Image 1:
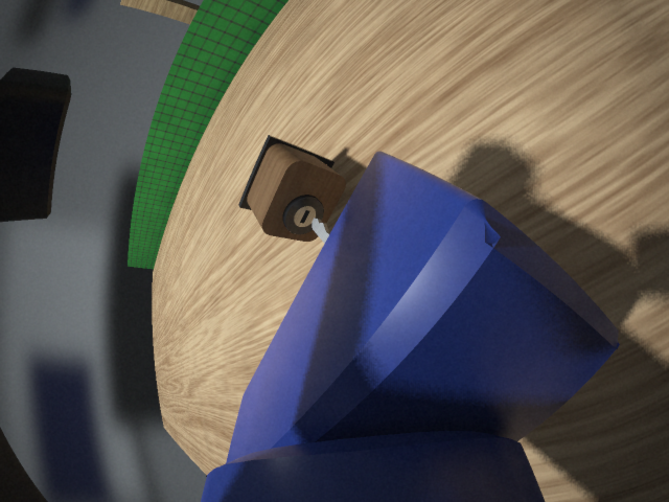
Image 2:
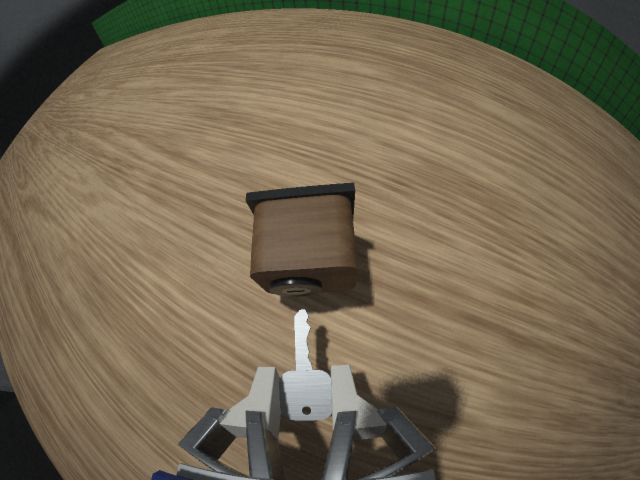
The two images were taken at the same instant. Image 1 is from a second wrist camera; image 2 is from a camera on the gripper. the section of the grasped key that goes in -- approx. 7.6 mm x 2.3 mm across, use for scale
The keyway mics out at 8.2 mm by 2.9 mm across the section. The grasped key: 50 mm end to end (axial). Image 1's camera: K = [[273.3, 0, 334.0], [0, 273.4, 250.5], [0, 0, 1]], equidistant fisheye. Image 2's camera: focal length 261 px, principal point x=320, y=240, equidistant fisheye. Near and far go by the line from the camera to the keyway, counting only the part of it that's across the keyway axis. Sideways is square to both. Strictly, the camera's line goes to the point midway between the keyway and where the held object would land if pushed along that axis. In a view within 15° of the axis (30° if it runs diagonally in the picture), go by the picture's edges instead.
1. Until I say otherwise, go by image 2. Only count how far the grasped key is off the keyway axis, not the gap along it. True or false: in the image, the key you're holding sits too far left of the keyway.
False
